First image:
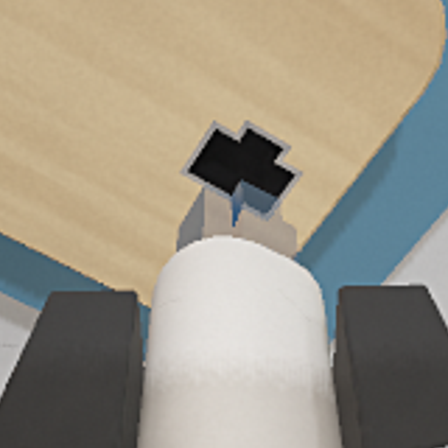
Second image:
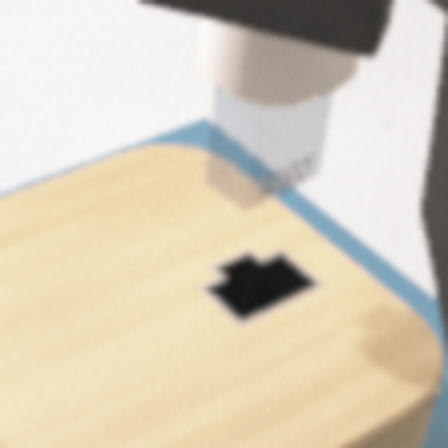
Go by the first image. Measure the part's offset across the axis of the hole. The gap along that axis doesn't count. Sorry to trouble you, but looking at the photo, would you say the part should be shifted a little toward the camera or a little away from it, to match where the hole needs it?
away
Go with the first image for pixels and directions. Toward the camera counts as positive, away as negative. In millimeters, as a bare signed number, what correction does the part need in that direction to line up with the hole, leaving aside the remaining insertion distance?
-1.5
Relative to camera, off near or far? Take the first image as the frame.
Near
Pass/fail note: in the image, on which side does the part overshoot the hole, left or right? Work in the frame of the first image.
Left
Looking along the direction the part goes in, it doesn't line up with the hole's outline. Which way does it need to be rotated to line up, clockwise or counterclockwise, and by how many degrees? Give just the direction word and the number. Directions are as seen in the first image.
clockwise 3
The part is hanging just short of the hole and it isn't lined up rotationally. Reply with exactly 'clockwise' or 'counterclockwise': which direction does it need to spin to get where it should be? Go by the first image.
clockwise
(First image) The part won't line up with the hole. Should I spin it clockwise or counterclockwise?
Spin it 3° clockwise.
